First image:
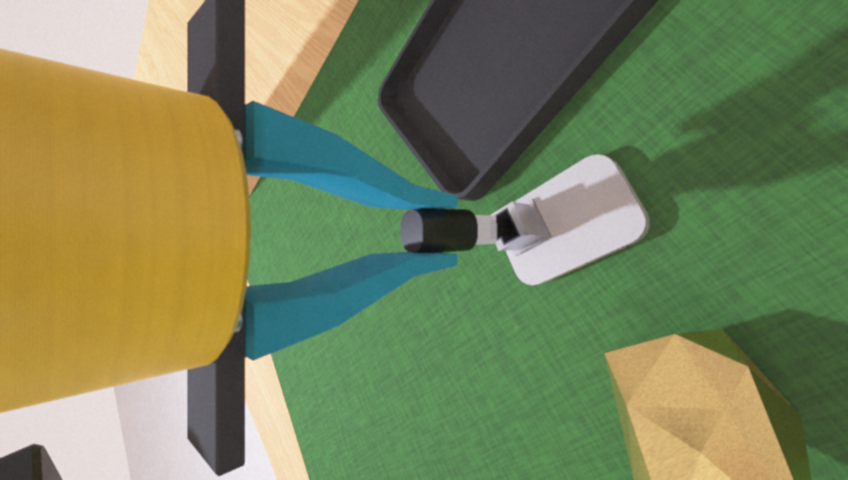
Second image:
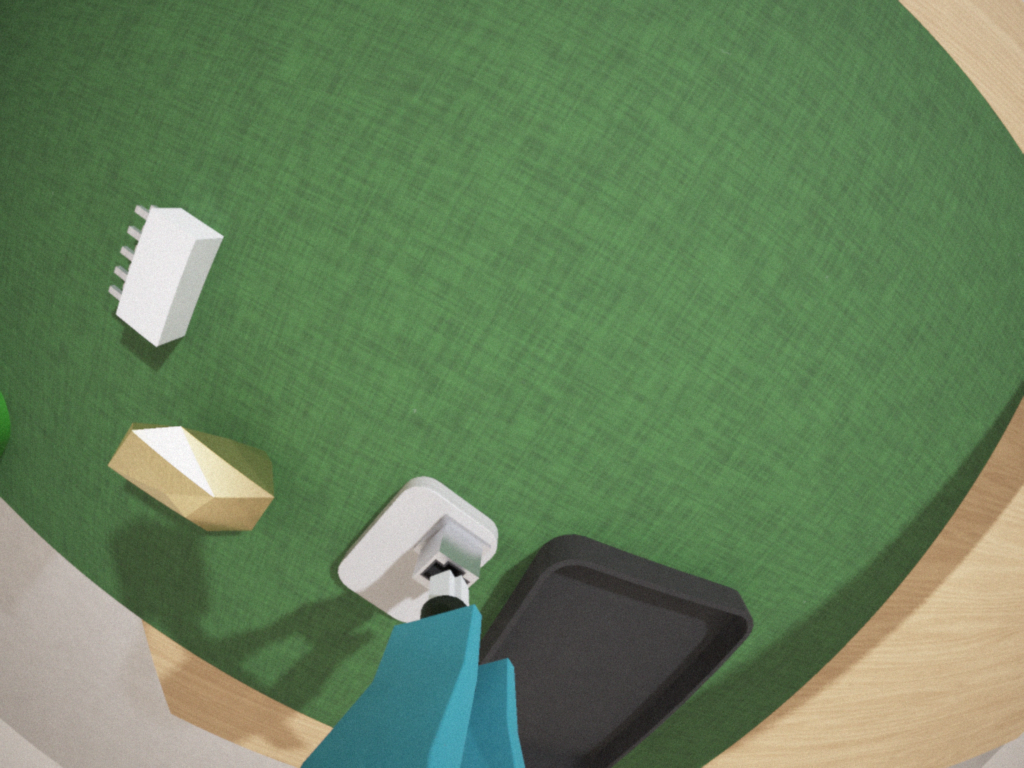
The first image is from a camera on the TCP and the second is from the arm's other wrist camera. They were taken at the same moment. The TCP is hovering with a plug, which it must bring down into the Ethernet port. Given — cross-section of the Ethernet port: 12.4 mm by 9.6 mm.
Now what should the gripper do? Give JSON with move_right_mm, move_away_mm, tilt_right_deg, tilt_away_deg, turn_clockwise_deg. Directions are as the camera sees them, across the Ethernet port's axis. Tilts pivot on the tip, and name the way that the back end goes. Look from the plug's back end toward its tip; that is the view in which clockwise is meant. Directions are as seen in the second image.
{"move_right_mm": -1.7, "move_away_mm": 3.0, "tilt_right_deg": -6, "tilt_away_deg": 7, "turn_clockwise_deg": -27}
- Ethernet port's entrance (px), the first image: (505, 226)
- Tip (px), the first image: (490, 229)
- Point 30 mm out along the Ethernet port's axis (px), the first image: (465, 224)
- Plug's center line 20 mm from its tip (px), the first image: (456, 230)
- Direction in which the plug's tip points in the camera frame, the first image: [0.75, -0.02, 0.66]
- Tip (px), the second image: (448, 587)
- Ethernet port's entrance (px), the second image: (444, 578)
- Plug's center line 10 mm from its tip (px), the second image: (448, 606)
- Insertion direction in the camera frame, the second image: [0.02, -0.29, 0.96]
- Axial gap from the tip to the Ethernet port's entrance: 7.2 mm
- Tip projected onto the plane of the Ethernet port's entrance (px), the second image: (451, 572)
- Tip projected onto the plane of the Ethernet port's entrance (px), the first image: (499, 229)

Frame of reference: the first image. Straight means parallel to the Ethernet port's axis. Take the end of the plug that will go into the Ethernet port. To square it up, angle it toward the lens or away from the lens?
Away from the lens

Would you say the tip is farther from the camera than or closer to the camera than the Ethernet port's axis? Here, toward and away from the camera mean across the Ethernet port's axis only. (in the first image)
Farther

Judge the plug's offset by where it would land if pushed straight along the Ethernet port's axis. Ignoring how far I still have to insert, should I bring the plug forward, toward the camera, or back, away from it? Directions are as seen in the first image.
I should bring it forward.

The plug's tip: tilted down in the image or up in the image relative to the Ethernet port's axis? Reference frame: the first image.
Up

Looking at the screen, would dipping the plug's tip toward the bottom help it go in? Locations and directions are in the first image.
Yes

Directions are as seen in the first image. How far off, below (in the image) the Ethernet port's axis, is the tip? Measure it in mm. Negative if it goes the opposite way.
1.6

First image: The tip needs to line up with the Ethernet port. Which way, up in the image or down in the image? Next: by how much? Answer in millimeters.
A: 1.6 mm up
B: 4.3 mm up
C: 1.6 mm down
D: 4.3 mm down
A
